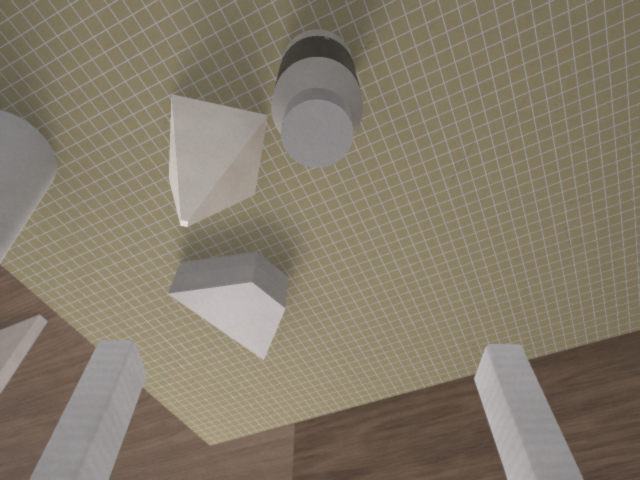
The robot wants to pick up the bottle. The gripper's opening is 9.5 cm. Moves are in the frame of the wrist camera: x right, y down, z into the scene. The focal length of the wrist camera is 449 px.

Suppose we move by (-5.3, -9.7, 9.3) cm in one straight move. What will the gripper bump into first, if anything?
The bottle

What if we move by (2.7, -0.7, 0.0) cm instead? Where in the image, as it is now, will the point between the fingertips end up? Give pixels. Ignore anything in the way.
(405, 334)

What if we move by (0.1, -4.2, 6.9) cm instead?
(317, 221)

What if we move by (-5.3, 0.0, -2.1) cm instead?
(85, 384)
